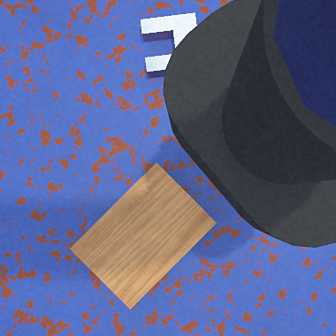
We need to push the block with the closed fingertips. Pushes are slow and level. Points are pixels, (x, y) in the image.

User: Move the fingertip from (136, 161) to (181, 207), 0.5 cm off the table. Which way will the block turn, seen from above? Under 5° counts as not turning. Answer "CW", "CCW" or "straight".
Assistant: CW
